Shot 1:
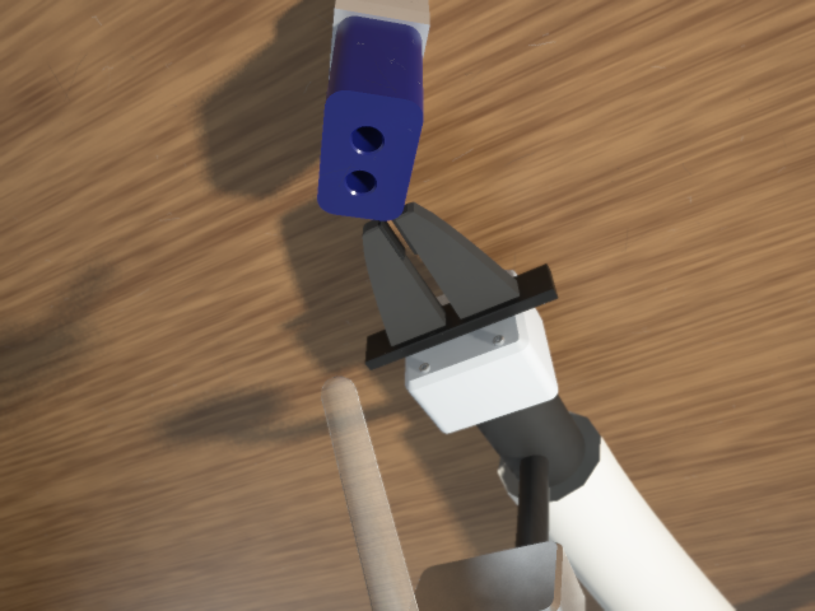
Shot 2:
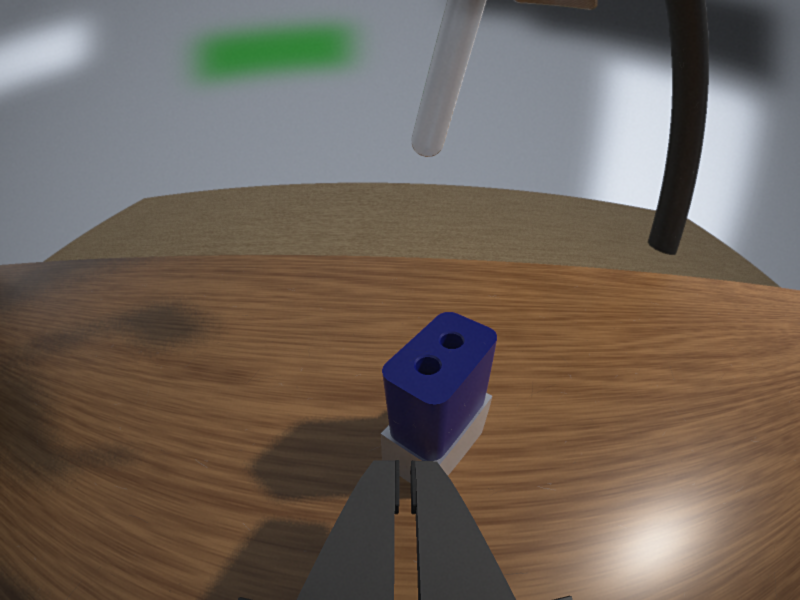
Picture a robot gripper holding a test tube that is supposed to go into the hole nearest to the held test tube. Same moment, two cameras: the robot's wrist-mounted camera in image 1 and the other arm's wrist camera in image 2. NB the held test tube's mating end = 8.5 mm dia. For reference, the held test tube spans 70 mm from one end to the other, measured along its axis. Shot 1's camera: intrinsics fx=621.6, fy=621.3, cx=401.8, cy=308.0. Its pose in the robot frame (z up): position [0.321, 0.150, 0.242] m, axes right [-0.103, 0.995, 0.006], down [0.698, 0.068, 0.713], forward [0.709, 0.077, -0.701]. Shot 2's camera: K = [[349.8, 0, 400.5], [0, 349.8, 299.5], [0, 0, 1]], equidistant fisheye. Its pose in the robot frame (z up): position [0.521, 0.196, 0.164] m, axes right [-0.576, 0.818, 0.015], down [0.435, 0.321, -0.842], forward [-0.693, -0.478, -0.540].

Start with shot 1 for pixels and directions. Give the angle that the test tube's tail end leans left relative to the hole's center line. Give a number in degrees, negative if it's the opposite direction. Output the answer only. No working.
-17
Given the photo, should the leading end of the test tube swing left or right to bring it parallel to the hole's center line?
Right
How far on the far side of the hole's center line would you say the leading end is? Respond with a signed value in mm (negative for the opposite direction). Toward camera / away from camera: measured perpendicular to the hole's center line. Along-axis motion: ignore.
-2.2
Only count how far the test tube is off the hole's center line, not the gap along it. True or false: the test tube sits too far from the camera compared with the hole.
False
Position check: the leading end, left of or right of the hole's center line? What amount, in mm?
Left, 2.4 mm
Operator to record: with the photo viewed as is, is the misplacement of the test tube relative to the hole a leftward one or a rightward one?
Leftward
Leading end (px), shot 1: (335, 379)
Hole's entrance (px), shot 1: (360, 183)
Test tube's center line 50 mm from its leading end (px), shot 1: (390, 590)
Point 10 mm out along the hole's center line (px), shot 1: (359, 204)
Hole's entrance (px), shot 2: (427, 364)
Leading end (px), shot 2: (423, 155)
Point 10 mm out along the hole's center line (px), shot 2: (428, 345)
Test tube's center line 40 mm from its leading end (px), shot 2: (464, 9)
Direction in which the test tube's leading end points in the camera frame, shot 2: [-0.21, 0.69, 0.70]
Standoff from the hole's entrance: 76.0 mm
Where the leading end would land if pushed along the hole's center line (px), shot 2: (425, 358)
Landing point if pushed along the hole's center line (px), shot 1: (353, 177)
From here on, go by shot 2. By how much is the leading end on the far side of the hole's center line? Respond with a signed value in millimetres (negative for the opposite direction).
+3.1
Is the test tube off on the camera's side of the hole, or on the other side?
the other side
